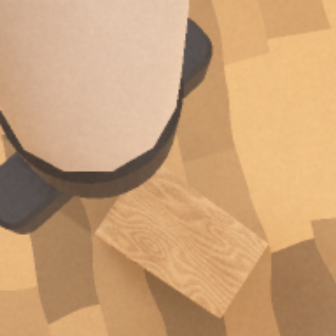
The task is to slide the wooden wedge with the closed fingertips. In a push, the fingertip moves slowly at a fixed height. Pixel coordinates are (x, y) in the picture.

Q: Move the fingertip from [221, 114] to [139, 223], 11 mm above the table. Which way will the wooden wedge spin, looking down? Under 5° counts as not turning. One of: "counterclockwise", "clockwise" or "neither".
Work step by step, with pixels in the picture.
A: In the picture, it goes mostly down.
The center of mass is at [166, 228].
The push's line passes left of the center of mass.
Pushing down, left of the center of mass, turns it counterclockwise.
Answer: counterclockwise
